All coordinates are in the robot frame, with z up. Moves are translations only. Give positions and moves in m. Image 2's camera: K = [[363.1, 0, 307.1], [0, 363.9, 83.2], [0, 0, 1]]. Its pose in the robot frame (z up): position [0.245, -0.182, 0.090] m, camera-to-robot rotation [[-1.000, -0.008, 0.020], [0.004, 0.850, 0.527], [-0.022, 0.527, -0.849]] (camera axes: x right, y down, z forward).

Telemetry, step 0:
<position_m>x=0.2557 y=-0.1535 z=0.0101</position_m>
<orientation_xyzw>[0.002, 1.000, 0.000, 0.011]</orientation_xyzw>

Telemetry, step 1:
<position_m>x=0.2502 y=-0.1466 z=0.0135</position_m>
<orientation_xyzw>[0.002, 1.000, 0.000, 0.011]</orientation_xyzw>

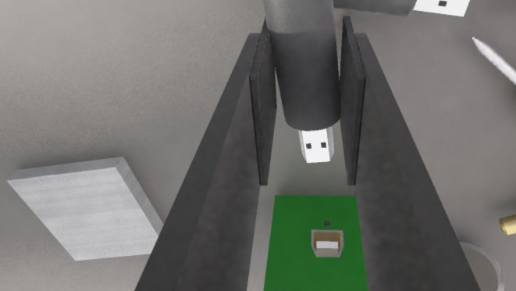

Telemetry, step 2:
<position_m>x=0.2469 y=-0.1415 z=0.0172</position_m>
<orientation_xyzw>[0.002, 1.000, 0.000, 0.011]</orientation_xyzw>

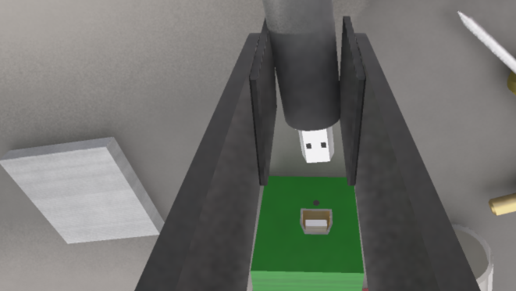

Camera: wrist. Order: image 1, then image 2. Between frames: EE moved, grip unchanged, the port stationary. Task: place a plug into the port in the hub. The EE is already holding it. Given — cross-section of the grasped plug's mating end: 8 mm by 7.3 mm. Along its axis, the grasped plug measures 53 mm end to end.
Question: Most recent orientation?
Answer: [0.002, 1.000, 0.000, 0.011]
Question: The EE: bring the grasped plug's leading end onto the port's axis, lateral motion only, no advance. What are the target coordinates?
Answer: x=0.2471 y=-0.1415 z=0.0154
